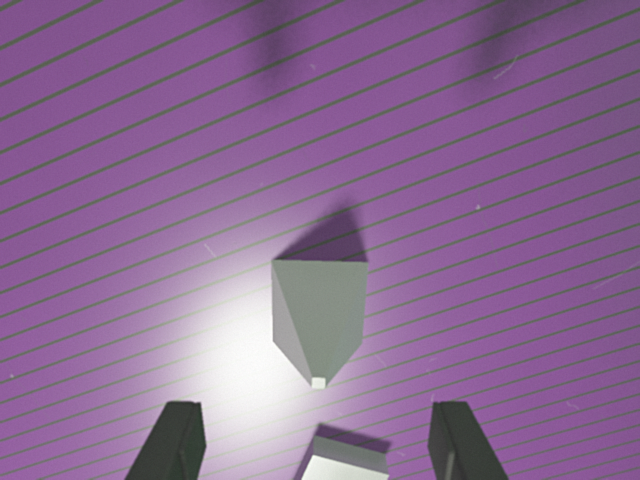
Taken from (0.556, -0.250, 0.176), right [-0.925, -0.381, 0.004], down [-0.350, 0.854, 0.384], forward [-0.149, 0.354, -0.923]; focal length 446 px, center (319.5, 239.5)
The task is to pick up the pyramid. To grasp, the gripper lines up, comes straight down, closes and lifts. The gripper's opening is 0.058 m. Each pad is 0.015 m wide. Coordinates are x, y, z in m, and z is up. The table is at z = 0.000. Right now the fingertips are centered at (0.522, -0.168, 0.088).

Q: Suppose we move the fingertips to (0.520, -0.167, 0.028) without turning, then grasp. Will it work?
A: Yes.

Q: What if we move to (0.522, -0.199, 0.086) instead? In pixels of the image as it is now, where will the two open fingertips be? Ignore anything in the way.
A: (243, 326) and (488, 326)

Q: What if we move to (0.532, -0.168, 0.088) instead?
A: (168, 413) and (396, 413)

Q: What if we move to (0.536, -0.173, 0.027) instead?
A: (211, 281) and (366, 282)

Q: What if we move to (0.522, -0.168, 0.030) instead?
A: (240, 306) and (394, 307)
